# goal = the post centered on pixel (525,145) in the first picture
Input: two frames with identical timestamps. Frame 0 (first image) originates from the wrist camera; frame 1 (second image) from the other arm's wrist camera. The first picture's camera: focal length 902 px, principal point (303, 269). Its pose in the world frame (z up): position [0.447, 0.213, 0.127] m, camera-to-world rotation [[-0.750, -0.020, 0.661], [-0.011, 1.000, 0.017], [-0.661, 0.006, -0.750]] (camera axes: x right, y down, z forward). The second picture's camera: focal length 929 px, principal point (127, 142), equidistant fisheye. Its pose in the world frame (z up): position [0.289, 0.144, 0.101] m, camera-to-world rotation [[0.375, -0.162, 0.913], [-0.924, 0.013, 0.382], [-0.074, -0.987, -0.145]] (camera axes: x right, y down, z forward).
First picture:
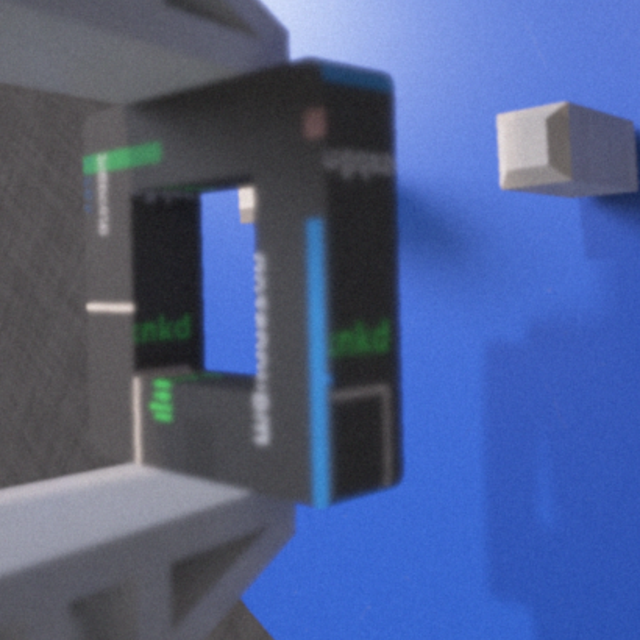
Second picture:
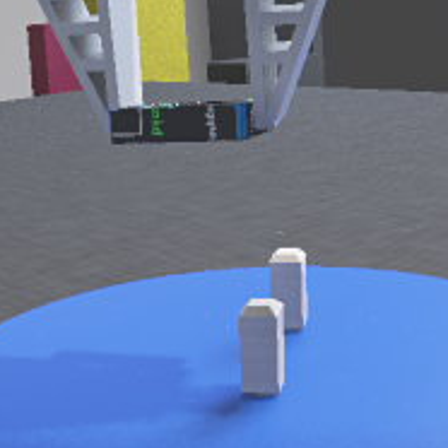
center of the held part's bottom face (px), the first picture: (261, 281)
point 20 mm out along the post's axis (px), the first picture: (434, 126)
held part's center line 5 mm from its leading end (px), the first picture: (218, 282)
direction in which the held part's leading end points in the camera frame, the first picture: [0.72, -0.02, 0.70]
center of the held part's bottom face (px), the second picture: (195, 136)
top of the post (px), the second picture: (260, 302)
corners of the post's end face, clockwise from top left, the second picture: (251, 298), (273, 299), (269, 306), (247, 306)
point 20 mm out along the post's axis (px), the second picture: (257, 223)
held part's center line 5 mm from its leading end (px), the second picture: (194, 116)
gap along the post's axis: 40.6 mm
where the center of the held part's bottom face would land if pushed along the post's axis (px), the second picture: (204, 294)
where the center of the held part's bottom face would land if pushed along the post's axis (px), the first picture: (488, 275)
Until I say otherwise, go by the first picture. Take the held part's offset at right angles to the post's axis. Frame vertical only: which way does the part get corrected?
Toward the top
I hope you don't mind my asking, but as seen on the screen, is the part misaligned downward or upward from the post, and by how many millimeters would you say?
Downward, 16.3 mm
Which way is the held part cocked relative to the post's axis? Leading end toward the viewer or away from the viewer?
toward
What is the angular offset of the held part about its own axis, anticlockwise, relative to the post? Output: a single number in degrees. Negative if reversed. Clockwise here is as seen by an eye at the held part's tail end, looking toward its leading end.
-2.3
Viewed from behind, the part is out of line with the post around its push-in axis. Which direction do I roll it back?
Counterclockwise
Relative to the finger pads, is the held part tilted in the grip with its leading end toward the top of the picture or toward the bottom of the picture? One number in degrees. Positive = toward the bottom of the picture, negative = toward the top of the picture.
-1.0
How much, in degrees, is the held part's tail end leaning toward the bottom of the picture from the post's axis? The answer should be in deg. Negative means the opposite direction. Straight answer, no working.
+1.1
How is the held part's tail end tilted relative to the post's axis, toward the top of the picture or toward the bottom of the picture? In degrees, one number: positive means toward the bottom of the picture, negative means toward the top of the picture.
+1.1
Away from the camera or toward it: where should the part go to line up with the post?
Toward it
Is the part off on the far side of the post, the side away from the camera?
Yes
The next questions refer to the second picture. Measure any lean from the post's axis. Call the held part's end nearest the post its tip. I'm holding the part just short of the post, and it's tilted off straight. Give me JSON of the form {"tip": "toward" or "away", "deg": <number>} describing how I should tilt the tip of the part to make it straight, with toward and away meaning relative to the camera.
{"tip": "away", "deg": 4.4}
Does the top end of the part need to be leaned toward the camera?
Yes
